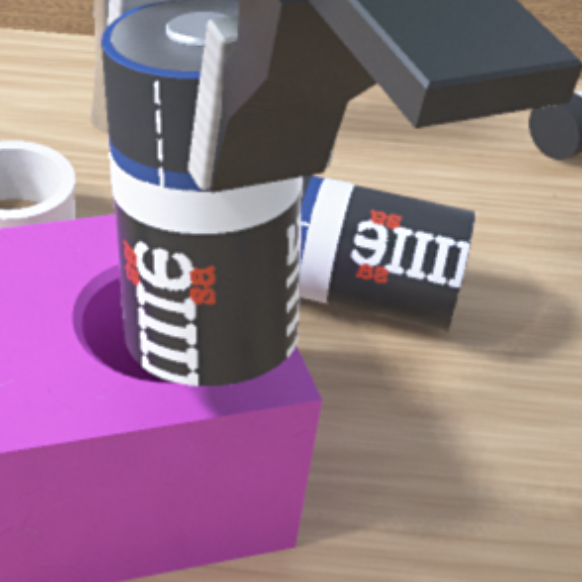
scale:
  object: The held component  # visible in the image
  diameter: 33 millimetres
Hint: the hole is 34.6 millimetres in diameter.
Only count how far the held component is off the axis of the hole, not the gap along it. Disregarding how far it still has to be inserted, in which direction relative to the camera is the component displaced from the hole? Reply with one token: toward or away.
toward
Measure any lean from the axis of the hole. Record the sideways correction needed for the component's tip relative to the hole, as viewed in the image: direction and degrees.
Left, 5.5°
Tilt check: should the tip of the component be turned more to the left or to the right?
left
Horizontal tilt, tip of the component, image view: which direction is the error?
Right
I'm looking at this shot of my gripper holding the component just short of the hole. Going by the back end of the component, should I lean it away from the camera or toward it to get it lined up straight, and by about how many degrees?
Toward the camera, 5.9°
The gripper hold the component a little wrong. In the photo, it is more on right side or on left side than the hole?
Right side
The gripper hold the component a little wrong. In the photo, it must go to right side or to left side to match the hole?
Left side
